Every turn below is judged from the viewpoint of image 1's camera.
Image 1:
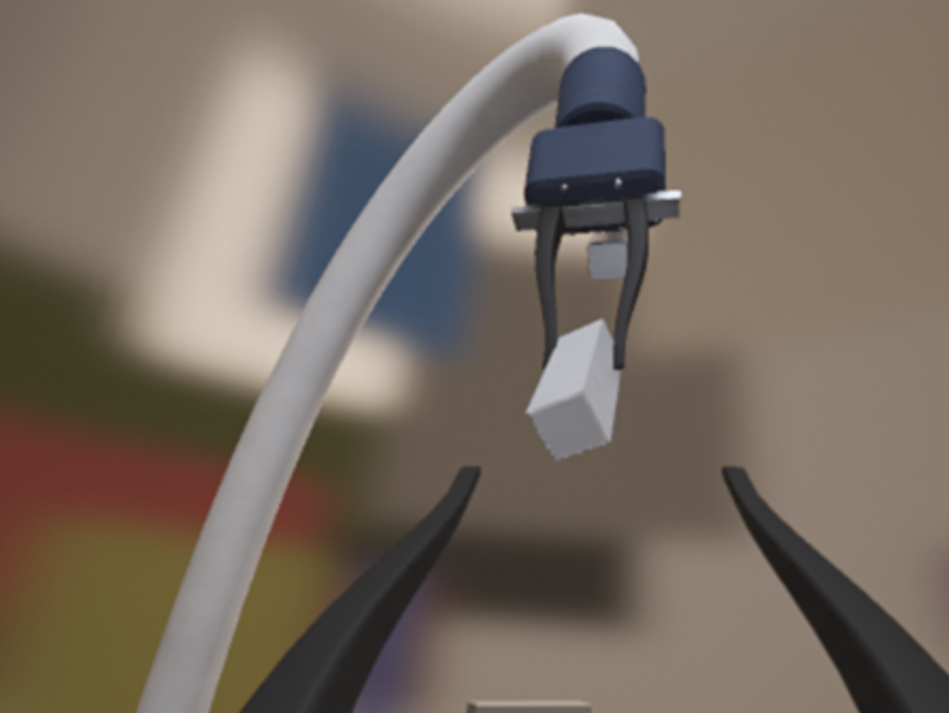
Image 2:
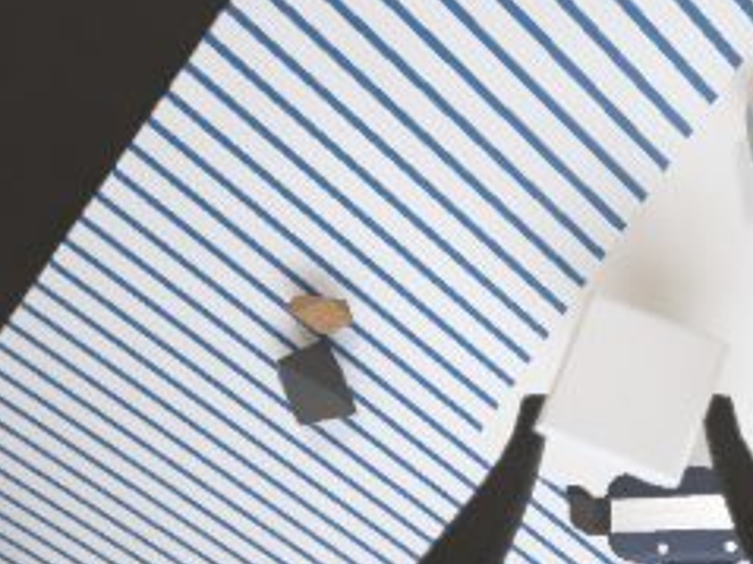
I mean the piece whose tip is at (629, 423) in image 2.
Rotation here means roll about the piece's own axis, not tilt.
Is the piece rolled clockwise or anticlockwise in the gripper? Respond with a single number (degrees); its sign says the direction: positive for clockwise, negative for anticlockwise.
-22
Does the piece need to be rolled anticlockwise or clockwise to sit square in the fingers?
Clockwise
